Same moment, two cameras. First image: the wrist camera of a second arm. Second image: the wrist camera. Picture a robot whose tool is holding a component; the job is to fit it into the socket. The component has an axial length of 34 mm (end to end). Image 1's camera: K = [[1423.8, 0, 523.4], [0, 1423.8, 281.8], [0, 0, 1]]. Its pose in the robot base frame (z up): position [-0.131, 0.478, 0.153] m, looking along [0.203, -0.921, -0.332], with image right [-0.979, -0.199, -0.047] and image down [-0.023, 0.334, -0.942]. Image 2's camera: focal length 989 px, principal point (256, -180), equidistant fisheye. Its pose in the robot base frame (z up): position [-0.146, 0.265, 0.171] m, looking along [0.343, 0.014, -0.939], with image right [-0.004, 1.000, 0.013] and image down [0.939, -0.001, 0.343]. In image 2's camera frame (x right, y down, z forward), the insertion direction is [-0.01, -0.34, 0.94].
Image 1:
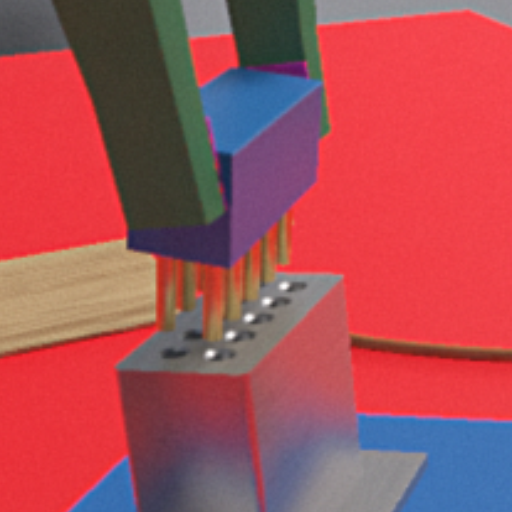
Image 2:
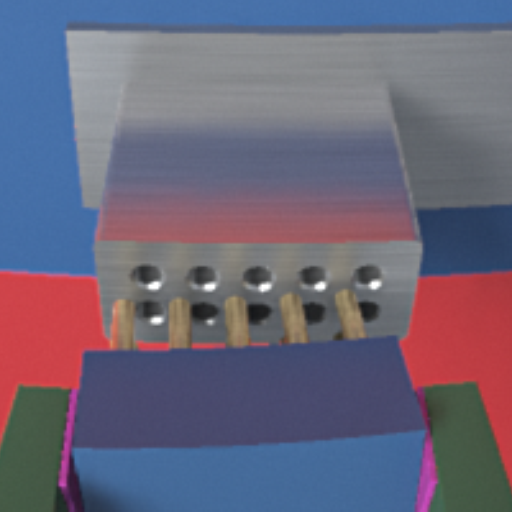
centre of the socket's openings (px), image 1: (237, 317)
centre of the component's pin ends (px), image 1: (227, 292)
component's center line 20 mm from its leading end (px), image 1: (229, 184)
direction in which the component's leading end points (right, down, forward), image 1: [-0.11, 0.90, 0.42]
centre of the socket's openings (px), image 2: (257, 296)
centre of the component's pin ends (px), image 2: (235, 325)
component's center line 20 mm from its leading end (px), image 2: (244, 417)
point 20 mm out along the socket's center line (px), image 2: (259, 402)
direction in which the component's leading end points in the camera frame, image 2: [-0.07, -0.18, 0.98]
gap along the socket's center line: 3 mm
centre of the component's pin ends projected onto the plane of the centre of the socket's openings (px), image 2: (235, 308)
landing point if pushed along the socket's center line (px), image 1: (229, 310)

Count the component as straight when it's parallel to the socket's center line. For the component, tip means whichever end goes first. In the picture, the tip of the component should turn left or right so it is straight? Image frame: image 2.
right

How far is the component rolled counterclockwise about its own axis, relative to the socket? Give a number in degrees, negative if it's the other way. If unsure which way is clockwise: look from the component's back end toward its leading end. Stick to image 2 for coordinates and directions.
0.9

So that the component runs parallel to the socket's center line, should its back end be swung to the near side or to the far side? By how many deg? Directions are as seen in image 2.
9.7° to the far side

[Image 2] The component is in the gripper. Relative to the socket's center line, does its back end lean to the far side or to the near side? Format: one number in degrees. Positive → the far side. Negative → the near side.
-9.7

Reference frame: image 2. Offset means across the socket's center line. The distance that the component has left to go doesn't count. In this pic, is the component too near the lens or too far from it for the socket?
Too far

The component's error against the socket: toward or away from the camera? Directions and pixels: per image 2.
Away
